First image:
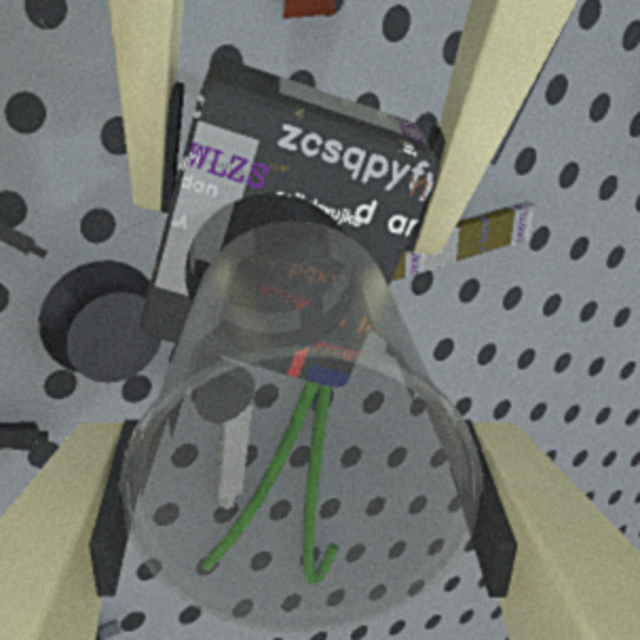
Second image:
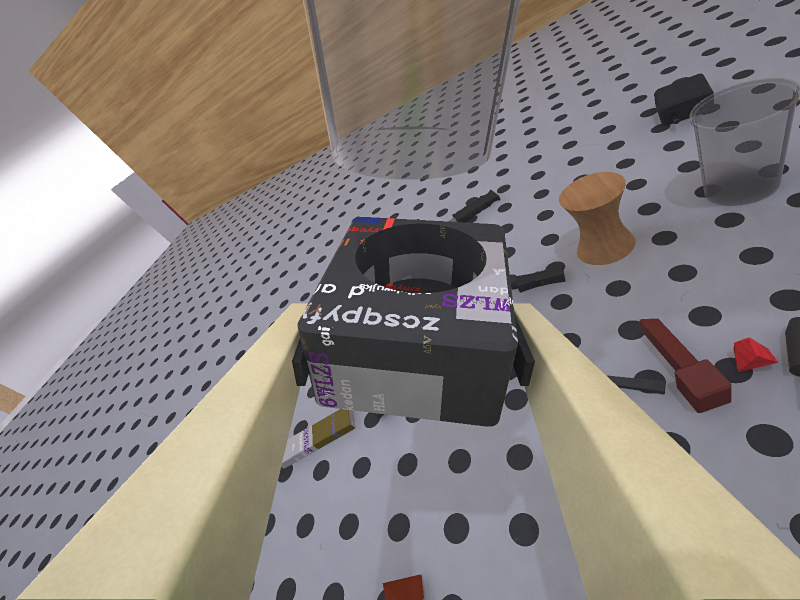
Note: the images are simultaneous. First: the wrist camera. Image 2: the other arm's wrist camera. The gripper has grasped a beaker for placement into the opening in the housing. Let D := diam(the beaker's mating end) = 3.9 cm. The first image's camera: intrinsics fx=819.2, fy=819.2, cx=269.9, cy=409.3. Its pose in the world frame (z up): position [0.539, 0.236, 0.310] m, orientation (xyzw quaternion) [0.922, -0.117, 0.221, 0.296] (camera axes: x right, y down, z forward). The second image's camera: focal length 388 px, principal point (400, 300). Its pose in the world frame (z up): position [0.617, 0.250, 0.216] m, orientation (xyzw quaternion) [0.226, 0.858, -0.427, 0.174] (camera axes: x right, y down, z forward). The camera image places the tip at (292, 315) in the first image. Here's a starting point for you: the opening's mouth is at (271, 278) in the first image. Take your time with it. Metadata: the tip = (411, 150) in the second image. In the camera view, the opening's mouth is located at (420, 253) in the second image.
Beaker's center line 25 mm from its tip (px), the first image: (295, 377)
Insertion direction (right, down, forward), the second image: [0.02, 0.79, 0.62]
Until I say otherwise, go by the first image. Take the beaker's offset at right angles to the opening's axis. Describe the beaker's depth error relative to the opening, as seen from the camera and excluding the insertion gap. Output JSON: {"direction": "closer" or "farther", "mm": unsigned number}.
{"direction": "closer", "mm": 7}
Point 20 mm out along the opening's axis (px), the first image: (270, 314)
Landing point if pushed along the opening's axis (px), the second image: (410, 267)
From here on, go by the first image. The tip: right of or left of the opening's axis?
Right
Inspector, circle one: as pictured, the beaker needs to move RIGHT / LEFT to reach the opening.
Left
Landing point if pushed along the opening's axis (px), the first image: (290, 251)
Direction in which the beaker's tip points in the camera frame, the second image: [0.02, 0.79, 0.62]
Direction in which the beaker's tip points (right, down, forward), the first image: [0.00, -0.53, 0.85]
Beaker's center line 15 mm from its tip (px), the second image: (411, 82)
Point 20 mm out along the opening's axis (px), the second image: (421, 194)
